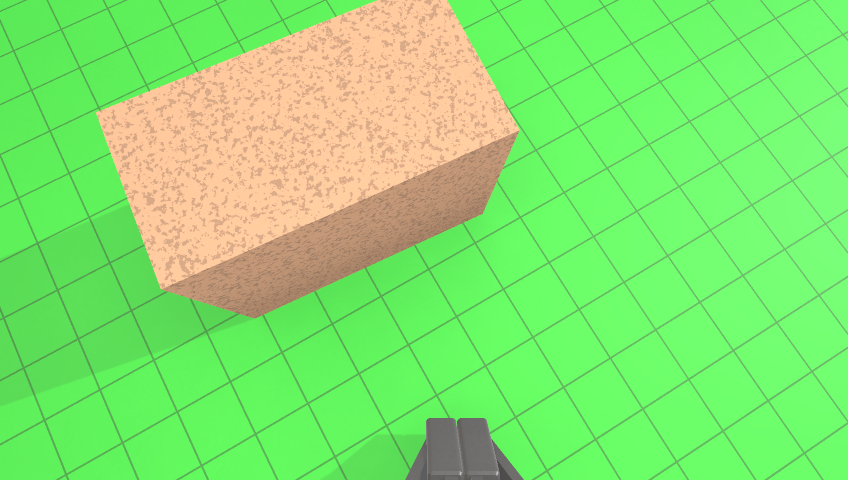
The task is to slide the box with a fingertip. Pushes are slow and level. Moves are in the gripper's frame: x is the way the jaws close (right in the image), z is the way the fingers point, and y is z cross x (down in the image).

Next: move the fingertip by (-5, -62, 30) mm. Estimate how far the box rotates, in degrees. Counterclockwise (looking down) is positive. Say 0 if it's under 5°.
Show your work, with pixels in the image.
The push goes from (455, 447) to (432, 176).
In the image, it goes mostly up.
The center of mass is at (331, 174). Projected to the push's height, it's at (342, 199).
The push's line passes right of the center of mass.
Pushing up, right of the center of mass, turns it counterclockwise.
Answer: 32
